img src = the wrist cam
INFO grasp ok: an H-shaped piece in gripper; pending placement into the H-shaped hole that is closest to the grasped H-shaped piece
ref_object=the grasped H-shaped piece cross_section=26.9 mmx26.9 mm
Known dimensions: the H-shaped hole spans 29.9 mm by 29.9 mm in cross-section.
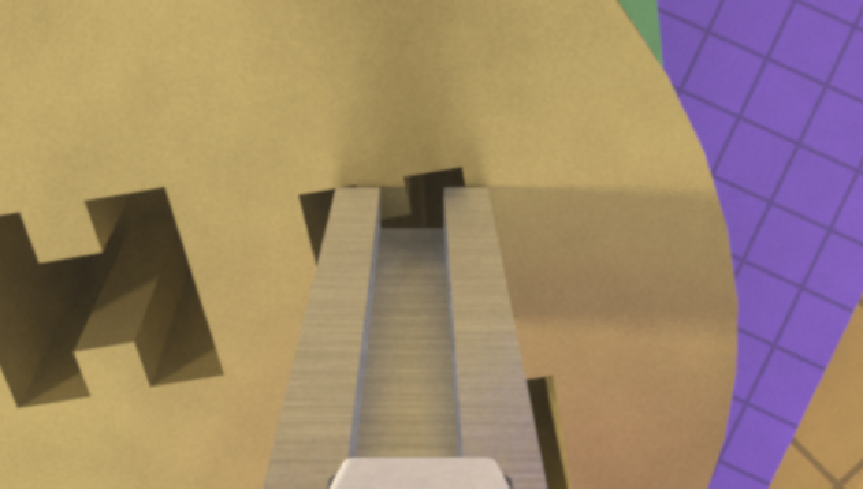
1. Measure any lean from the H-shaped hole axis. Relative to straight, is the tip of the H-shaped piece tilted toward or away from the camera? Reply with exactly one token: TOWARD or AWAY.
AWAY
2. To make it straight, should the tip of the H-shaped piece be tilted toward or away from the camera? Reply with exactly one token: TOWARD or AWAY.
TOWARD
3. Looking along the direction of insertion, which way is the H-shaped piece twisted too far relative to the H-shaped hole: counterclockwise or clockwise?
clockwise
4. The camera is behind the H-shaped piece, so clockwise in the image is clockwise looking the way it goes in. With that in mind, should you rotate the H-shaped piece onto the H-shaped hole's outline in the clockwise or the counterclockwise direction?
Rotate it in the counterclockwise direction.
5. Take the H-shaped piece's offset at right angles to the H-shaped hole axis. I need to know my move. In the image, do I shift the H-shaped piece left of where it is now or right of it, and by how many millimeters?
Left of it, 3.0 mm
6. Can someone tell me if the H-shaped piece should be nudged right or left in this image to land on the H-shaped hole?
It should be nudged left.
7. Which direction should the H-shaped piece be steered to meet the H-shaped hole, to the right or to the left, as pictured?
It should be steered to the left.
